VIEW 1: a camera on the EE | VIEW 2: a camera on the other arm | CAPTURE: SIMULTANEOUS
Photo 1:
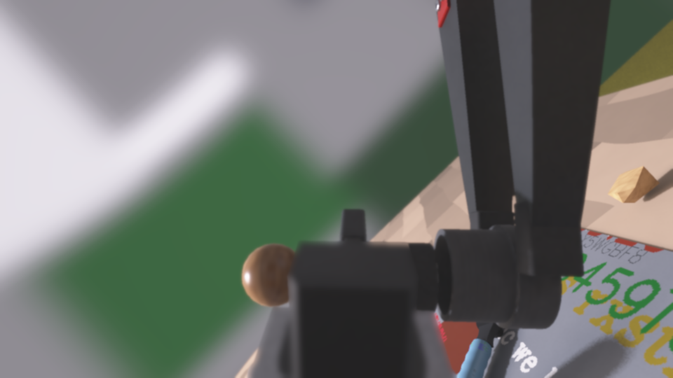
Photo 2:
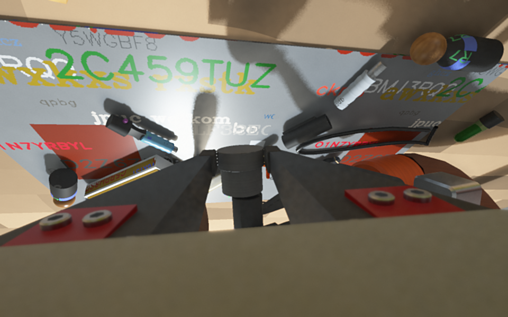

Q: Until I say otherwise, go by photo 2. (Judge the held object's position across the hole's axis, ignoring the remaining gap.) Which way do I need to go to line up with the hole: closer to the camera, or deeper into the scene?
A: Closer to the camera.
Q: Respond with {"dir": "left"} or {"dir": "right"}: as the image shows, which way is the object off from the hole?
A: {"dir": "right"}
